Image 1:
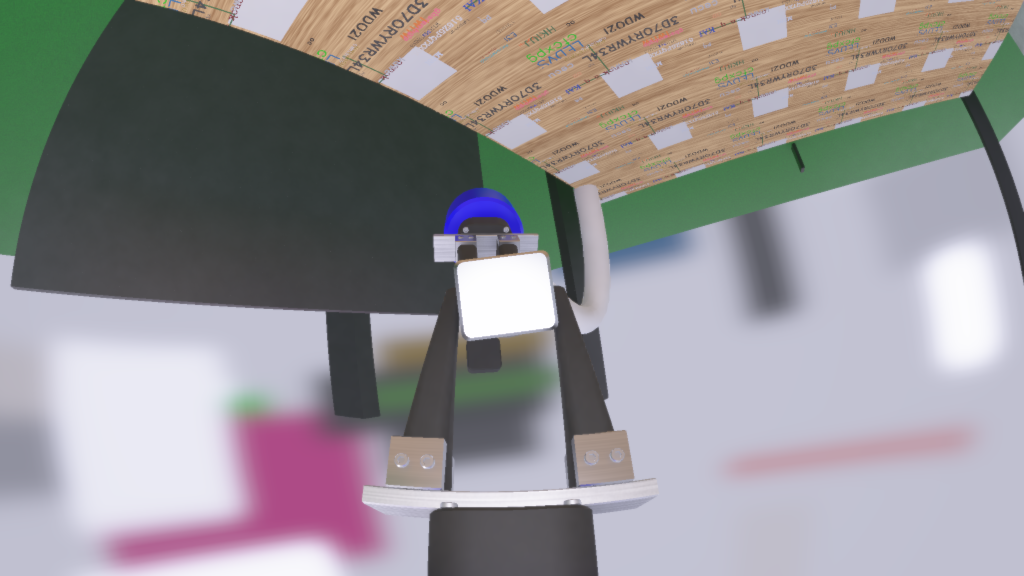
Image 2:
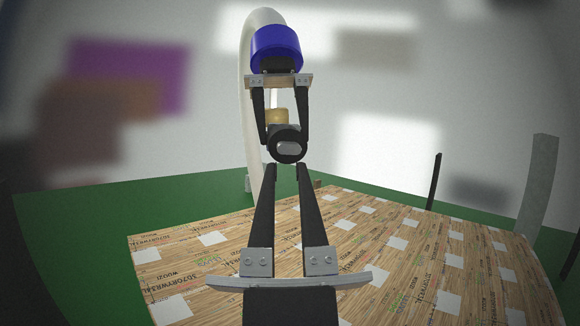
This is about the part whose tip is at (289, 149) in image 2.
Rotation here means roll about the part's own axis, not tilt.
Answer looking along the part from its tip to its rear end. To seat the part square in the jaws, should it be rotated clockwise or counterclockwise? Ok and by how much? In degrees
Counterclockwise, 6.2 deg
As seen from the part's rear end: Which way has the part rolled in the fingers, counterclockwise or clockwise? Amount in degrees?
Counterclockwise, 6.2 deg
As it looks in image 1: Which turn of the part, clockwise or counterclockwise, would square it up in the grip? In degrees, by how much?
Clockwise, 6.2 deg
